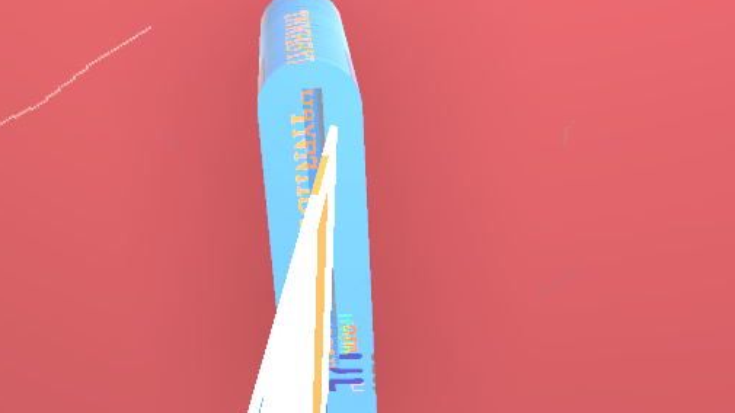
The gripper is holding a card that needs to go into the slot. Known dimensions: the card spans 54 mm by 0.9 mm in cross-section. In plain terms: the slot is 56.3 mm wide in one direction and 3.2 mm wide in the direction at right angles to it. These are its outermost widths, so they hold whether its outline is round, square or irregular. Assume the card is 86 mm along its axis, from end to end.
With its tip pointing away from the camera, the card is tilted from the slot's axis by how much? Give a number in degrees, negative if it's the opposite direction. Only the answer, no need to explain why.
+4
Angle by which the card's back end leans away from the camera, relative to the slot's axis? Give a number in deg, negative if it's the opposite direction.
-4
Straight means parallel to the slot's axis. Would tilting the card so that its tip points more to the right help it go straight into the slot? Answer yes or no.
no
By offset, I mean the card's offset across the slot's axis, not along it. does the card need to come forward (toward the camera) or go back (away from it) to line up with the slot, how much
back, 3.1 mm
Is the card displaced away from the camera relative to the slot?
No
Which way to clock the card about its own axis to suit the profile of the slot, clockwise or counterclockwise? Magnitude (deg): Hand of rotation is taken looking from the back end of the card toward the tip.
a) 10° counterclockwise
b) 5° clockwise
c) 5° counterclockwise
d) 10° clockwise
c
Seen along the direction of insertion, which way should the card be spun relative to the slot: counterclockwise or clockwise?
It should be spun counterclockwise.
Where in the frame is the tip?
(328,292)
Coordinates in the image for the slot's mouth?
(322,237)
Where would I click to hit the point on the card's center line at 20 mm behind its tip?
(309,387)
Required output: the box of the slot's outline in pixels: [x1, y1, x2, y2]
[301, 87, 339, 367]
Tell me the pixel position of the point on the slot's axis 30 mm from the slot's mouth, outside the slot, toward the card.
(335,368)
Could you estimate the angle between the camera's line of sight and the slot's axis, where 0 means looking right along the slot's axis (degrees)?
35°
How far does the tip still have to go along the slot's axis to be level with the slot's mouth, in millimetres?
18.2 mm
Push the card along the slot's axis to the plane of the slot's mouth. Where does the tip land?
(321,222)
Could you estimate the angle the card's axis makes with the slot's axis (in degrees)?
11°
